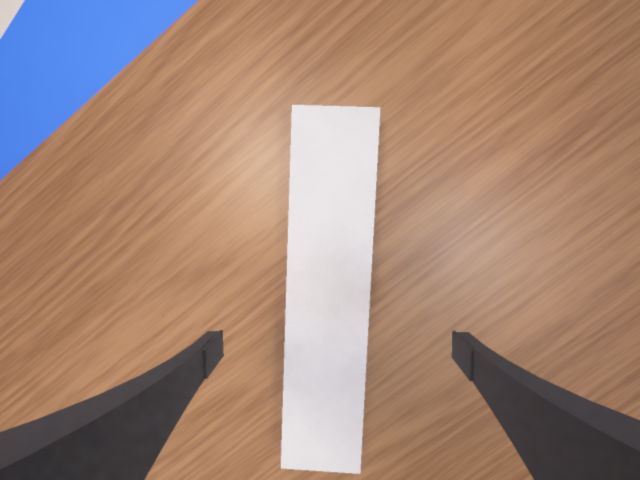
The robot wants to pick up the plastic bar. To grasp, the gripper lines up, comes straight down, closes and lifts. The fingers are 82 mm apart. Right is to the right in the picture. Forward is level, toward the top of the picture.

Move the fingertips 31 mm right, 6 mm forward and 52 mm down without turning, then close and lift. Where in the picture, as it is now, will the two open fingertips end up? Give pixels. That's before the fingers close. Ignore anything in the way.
[316, 292] and [481, 291]

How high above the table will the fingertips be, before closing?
8 mm

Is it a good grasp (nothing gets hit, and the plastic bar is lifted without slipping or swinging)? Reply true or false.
false

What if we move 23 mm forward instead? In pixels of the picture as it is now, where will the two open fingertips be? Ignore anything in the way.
[221, 281] and [454, 281]

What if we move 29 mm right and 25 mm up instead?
[294, 379] and [586, 381]

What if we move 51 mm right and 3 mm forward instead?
[363, 337] and [600, 338]

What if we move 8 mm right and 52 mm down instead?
[270, 303] and [432, 303]

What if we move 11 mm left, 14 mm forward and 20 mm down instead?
[211, 291] and [409, 291]

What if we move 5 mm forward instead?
[223, 328] and [452, 329]

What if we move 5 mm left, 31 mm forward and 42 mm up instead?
[142, 286] and [493, 285]
